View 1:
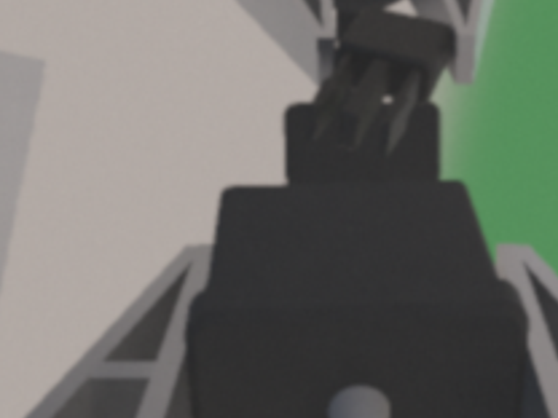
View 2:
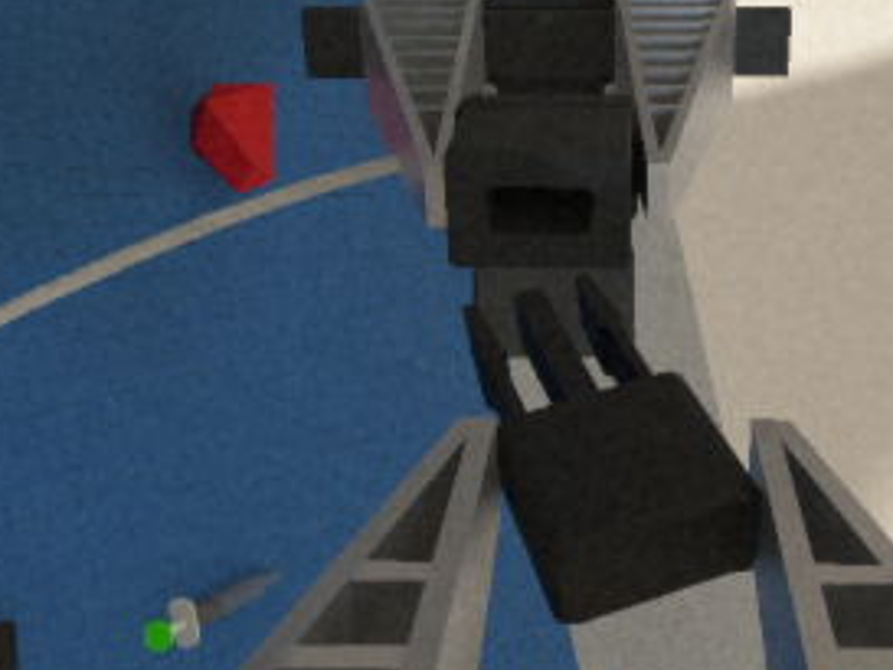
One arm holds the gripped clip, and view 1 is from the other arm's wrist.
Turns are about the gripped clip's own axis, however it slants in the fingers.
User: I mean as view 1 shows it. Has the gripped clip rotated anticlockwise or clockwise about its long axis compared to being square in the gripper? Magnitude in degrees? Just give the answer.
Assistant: Clockwise, 6°
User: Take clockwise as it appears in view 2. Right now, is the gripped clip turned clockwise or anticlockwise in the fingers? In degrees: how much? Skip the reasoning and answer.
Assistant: Anticlockwise, 6°
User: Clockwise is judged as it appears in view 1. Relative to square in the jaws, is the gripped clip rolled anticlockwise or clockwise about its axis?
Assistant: Clockwise
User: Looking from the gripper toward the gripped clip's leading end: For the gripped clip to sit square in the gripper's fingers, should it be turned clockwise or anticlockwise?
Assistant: Clockwise
